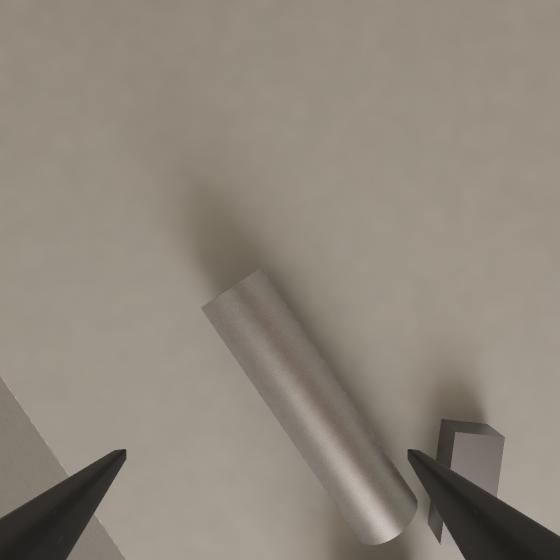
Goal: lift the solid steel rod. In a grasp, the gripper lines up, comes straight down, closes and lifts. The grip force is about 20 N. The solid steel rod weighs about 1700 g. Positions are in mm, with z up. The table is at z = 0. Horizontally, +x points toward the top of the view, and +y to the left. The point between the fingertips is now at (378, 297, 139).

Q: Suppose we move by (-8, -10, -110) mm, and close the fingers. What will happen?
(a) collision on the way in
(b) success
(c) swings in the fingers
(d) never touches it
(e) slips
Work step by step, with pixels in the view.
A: Open fingertips: (204, 385) and (367, 386)
Their height above the table: 30 mm
Way in: clear.
The fingers overlap it by 12 mm from their tips.
They meet a corner or a slope.
That's too steep for friction to hold.
Answer: e

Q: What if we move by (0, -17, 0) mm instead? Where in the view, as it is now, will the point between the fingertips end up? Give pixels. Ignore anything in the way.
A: (320, 454)

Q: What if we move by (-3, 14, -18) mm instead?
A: (228, 442)
